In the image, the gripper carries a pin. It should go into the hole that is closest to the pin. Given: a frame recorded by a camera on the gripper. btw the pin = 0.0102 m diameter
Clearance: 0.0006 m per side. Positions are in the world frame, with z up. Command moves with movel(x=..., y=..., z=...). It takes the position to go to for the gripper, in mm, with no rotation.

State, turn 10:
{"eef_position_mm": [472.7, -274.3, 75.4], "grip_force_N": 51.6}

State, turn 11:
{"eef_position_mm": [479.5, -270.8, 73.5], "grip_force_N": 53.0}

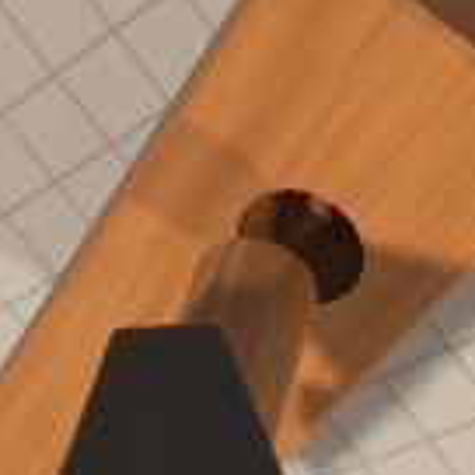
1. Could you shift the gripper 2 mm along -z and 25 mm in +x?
movel(x=504.5, y=-270.8, z=71.5)
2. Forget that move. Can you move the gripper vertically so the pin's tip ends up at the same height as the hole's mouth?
movel(x=479.5, y=-270.8, z=65.9)
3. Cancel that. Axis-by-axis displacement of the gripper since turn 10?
[6.8, 3.5, -1.9]
